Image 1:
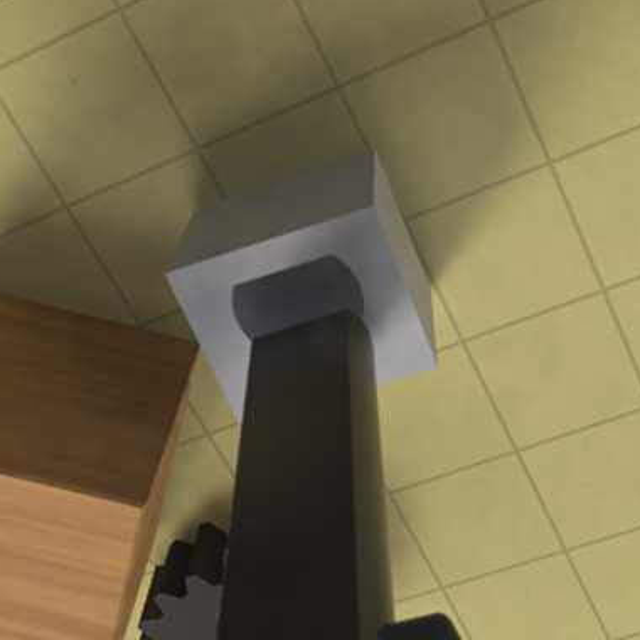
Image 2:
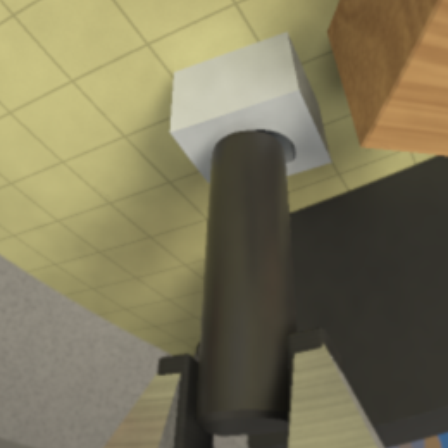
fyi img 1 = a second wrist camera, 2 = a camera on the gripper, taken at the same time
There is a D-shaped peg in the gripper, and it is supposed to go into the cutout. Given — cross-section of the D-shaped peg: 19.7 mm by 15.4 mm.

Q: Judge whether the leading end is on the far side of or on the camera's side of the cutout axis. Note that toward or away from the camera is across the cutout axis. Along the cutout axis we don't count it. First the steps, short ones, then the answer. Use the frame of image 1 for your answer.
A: Image 1: leading end at [312, 346], cutout at [297, 303]
Image 2: leading end at [248, 154], cutout at [257, 156]
Let g be the gap along the axis, d the offset away from image 1's camera, and s the offset to the right in image 1
s ≈ 3.4 mm
In image 1 it looks 6.3 mm out along the axis: 0.52 g + 0.86 d - 0.02 s = 6.3
In image 2 it looks -0.8 mm out along the axis: 0.76 g - 0.64 d - 0.13 s = -0.8
Solving: g = 3.8 mm, d = 5.1 mm
Final answer: far side
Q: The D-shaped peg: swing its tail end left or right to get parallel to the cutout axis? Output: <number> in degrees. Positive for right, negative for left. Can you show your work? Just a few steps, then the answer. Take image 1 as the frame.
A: Leading end at [312, 346]
50 mm back along its center line: [306, 622]
If it were straight, that would be at [278, 602]
The difference has a component of 31.5 px right
At about 9.08 px/mm, that's 31.5 / 9.08 = 3.5 mm
Its tail end leans asin(3.5 / 50) = 4° that way, so its leading end points left
Final answer: -4
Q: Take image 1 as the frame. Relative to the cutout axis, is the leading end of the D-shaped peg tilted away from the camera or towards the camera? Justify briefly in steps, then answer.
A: Leading end at [312, 346]
50 mm back along its center line: [306, 622]
If it were straight, that would be at [278, 602]
The difference has a component of 16.7 px away from the camera
At about 6.74 px/mm, that's 16.7 / 6.74 = 2.5 mm
Its tail end leans asin(2.5 / 50) = 3° that way, so its leading end points towards the camera
Final answer: towards
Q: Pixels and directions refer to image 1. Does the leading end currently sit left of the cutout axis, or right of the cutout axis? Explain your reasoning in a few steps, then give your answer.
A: Leading end at [312, 346], cutout at [297, 303]
Gap along the axis ≈ 3.8 mm
Pushed straight in, it lands at [314, 333]
Its miss has a component of 20.8 px right
Scale that way ≈ 6.11 px/mm
Offset = 20.8 / 6.11 = 3.4 mm
Final answer: right
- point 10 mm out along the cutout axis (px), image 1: [291, 337]
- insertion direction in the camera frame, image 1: [0.06, -0.36, 0.93]
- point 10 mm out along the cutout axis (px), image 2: [260, 184]
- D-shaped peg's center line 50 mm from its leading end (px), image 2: [248, 325]
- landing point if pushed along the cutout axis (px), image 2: [247, 143]
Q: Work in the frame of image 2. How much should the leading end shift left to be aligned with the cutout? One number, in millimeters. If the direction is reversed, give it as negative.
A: -2.4
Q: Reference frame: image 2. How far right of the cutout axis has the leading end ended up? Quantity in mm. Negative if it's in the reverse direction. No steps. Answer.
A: -2.4
